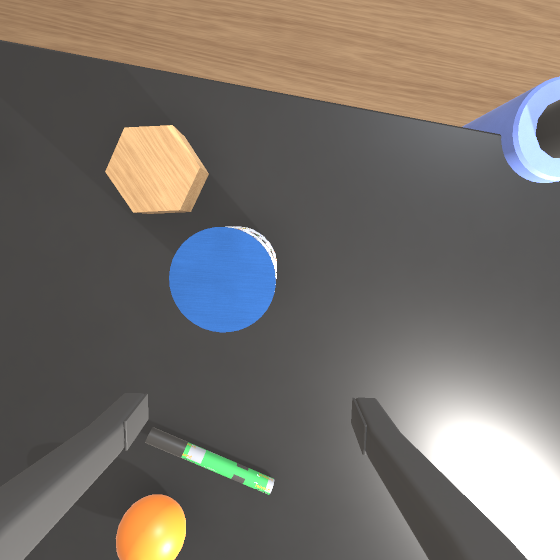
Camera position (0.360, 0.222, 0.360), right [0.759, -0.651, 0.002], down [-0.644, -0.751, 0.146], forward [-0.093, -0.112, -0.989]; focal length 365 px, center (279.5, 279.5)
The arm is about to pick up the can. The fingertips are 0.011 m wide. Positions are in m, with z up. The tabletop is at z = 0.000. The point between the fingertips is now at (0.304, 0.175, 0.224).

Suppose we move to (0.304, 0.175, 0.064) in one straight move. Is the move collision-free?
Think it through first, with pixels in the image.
Path of the gripper's tip: (250, 408) to (265, 313)
Height above the table: 0.224 m to 0.064 m
After 0.115 m, a finger hits the can at (204, 320).
Answer: No

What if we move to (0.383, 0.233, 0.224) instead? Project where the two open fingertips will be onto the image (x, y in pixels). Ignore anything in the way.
(194, 158) and (419, 163)

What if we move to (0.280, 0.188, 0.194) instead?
(115, 387) and (283, 391)

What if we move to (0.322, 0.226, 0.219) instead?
(94, 280) and (302, 284)

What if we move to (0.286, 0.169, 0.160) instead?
(171, 379) and (312, 382)

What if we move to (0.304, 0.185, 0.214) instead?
(139, 377) and (331, 381)

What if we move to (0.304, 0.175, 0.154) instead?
(190, 348) and (328, 351)

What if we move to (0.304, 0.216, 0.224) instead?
(74, 330) and (284, 334)
